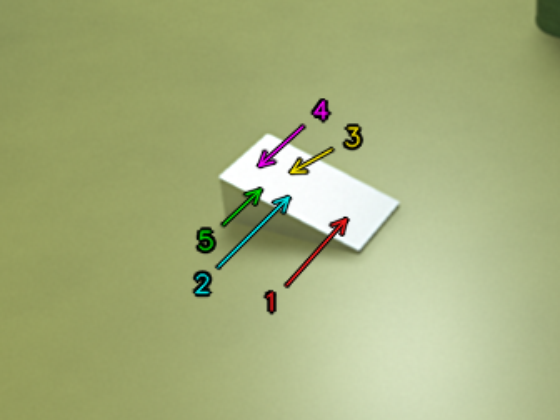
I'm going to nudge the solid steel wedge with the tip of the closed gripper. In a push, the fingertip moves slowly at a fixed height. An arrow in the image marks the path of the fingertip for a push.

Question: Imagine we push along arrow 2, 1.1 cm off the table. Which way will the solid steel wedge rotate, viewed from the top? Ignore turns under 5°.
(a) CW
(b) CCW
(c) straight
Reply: c
